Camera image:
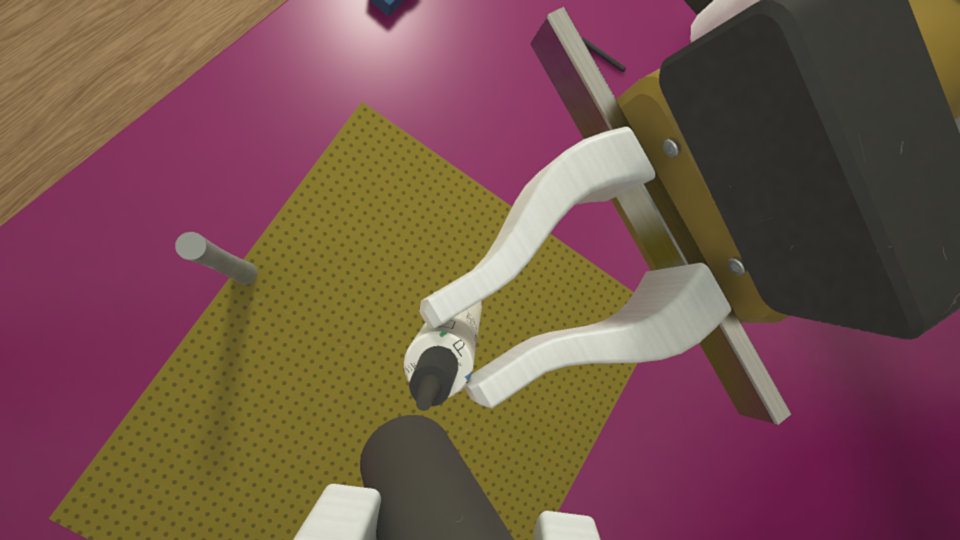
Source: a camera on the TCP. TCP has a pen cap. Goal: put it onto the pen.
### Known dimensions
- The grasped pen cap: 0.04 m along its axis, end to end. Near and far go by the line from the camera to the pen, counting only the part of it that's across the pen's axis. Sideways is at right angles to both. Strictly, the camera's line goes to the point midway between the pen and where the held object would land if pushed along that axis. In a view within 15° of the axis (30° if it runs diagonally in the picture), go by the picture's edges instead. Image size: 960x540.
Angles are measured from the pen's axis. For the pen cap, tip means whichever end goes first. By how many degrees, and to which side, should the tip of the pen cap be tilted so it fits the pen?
21° to the right
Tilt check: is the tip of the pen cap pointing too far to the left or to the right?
left
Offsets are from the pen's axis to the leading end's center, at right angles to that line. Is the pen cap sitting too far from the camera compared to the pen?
Yes
